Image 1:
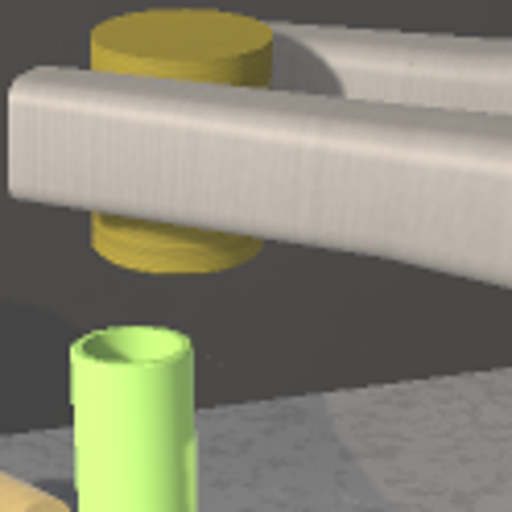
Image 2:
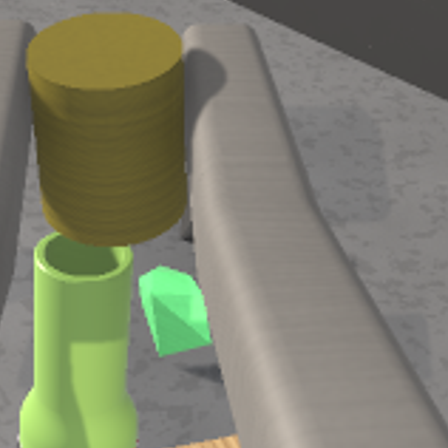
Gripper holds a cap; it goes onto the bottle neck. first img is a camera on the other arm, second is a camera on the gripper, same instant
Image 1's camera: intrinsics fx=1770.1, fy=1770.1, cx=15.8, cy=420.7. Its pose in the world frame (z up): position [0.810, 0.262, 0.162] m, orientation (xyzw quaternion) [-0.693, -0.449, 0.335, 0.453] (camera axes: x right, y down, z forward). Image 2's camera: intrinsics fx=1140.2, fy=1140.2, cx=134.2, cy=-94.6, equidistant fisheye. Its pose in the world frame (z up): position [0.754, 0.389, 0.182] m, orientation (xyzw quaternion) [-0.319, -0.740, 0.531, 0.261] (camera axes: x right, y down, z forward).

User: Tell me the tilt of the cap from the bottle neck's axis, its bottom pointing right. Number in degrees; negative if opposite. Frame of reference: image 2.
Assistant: +5

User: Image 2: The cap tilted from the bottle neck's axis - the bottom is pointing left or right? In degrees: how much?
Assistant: 5° right

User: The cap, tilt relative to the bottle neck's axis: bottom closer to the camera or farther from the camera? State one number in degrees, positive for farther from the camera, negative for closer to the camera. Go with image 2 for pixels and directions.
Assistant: +5

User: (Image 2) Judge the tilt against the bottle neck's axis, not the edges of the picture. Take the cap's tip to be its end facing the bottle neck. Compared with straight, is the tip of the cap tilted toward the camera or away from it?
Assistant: The tip is tilted 5° away from the camera.

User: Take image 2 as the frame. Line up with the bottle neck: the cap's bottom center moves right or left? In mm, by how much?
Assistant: 2.9 mm left

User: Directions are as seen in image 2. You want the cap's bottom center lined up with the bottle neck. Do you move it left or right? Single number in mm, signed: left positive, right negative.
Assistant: +2.9

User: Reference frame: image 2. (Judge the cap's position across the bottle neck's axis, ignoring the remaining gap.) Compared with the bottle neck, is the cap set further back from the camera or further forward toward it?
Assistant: Further forward

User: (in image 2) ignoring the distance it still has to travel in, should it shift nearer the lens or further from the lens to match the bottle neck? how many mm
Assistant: further from the lens, 3.2 mm
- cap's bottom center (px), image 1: (177, 242)
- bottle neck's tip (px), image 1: (131, 345)
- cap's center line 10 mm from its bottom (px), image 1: (179, 127)
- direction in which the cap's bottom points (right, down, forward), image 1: [0.02, 0.88, 0.47]
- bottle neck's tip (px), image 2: (84, 253)
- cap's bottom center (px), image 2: (114, 203)
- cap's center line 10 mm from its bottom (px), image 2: (109, 119)
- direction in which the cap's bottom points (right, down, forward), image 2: [0.04, 0.92, 0.38]
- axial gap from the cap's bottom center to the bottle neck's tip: 8.4 mm
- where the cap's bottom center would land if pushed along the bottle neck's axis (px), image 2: (111, 272)
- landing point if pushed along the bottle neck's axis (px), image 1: (179, 338)

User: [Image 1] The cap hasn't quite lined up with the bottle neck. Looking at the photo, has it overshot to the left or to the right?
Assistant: It has overshot to the right.

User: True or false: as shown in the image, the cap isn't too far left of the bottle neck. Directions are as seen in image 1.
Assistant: True
